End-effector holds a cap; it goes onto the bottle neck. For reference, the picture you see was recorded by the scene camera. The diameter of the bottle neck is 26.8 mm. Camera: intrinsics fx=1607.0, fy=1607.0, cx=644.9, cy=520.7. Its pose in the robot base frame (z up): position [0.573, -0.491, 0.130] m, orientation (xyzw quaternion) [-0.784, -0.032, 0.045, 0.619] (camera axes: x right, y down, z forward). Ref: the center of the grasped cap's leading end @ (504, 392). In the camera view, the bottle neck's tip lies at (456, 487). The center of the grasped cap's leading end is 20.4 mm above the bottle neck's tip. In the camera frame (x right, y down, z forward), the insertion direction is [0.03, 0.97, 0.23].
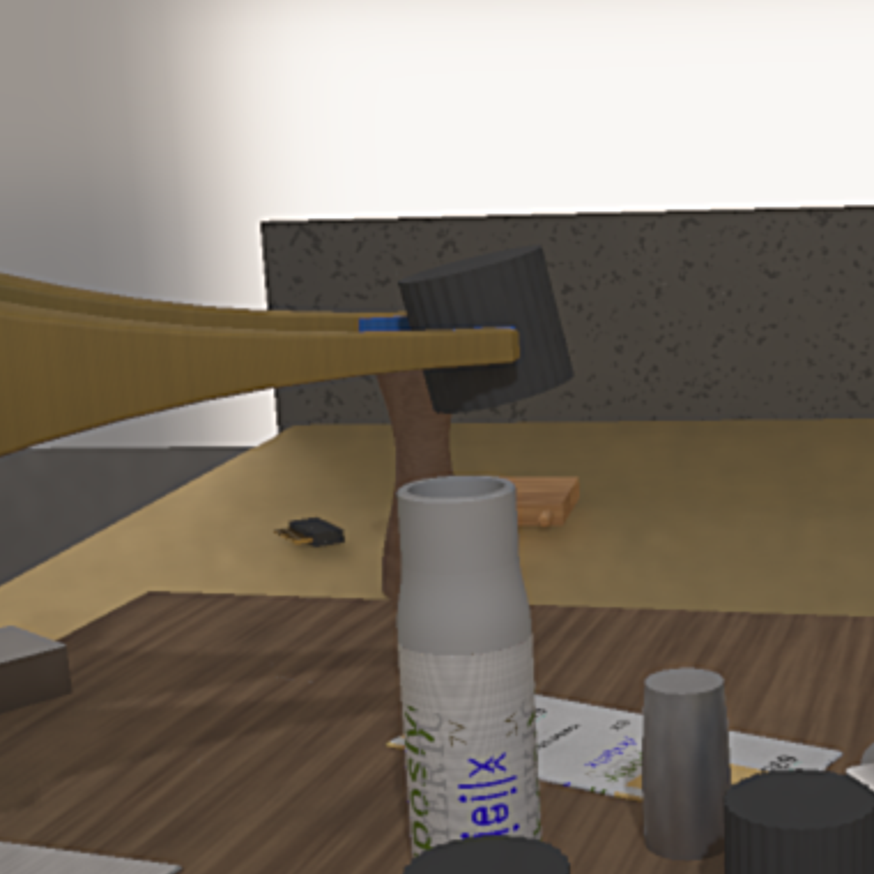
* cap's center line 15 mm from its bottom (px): (487, 328)
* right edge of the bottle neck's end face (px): (513, 484)
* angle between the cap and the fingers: 78.1°
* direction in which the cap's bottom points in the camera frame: [0.23, 0.94, 0.26]
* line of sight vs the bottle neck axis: 78.2°
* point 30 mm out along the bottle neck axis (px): (448, 355)
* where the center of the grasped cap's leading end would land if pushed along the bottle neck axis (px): (508, 479)

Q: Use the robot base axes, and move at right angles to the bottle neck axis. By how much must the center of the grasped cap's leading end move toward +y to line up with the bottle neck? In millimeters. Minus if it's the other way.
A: -7.9

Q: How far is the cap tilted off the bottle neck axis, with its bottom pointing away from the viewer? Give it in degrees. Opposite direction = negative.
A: +0.7

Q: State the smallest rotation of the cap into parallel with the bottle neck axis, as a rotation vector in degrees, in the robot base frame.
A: [-3, 11, 0]

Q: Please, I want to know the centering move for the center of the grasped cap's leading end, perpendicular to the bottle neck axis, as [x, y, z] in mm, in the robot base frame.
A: [-10.5, -7.9, 0.0]

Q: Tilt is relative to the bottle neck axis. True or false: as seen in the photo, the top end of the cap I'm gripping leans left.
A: True

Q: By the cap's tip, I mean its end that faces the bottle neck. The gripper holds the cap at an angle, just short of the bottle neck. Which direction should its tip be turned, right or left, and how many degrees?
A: Left, 11.9 degrees

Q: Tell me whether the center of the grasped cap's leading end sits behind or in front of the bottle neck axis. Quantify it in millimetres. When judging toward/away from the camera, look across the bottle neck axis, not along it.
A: Hard to tell from this view: probably between 0.0 mm and 11.0 mm behind. I'd look again from closer, or from another side.
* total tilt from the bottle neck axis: 11.9°
